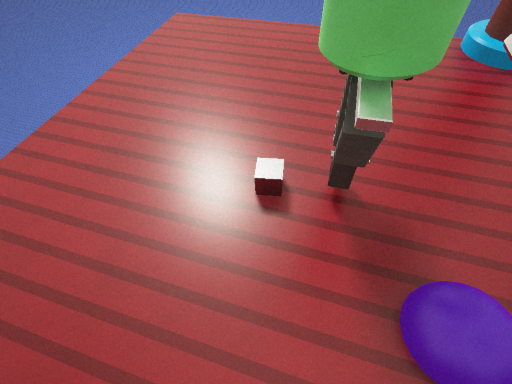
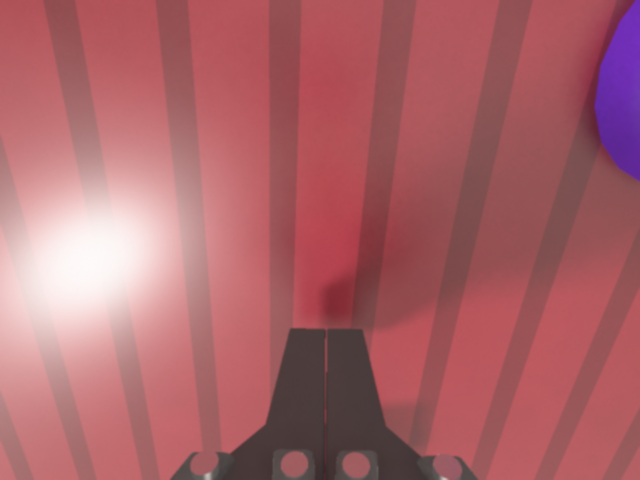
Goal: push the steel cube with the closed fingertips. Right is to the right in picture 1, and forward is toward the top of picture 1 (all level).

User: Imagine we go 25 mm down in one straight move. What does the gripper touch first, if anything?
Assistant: The table
